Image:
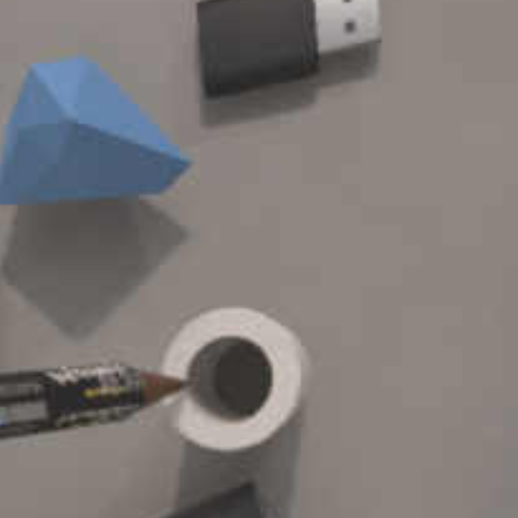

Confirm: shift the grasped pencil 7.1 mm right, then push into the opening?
No. Swing the grasped pencil's rear end 24.5° right and 3.0° toward the top of the picture, pivoting on its leading end. Then make that move, and slide it straight in.
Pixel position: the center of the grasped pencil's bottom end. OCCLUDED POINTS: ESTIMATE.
[188, 383]
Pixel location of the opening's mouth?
[228, 380]
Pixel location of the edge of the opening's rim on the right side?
[273, 380]
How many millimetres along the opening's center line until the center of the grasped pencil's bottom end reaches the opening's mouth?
Can't tell exactly when looking along the axis: probably 0 to 17 mm. A look from the side would settle it.
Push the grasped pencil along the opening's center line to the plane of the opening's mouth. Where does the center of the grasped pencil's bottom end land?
[188, 383]
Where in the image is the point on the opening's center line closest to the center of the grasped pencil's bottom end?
[228, 380]
